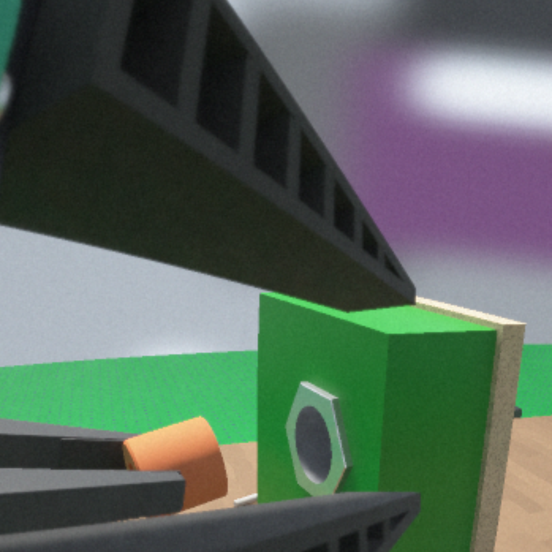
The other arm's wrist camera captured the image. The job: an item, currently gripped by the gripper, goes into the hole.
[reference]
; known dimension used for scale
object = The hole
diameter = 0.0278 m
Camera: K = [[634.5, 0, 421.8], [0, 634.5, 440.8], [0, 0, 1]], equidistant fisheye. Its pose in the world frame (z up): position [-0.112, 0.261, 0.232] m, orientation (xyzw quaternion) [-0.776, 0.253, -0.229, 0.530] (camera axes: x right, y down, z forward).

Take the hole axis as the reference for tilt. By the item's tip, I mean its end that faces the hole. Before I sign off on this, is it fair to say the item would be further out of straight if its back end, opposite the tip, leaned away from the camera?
Yes
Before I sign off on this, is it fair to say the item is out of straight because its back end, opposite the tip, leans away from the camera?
Yes
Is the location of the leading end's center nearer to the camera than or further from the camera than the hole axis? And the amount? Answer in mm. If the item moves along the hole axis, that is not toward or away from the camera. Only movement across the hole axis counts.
Further, 0.2 mm
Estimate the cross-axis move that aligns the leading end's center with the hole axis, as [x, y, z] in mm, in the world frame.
[0.0, -0.6, -1.1]
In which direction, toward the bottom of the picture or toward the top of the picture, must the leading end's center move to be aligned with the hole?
Down
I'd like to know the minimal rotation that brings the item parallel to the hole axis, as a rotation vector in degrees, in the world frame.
[0, 9, -1]
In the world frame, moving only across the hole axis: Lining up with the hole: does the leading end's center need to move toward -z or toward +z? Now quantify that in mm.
-z, 1.1 mm
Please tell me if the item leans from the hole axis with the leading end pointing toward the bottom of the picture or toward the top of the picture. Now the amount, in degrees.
Up, 9°
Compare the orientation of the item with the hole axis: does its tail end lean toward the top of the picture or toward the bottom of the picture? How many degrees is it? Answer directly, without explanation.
Down, 9°
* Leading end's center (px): (211, 457)
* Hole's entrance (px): (312, 444)
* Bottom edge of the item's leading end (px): (223, 496)
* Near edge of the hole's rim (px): (330, 442)
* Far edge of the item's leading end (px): (201, 458)
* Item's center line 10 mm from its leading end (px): (183, 466)
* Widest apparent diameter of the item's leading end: 83 px
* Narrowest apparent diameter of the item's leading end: 20 px
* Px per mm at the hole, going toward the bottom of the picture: 2.8
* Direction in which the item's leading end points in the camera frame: [0.79, -0.29, 0.54]
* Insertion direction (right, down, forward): [0.79, -0.14, 0.59]
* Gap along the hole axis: 37.5 mm
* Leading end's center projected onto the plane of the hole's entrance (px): (311, 441)
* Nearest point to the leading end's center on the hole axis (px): (211, 460)
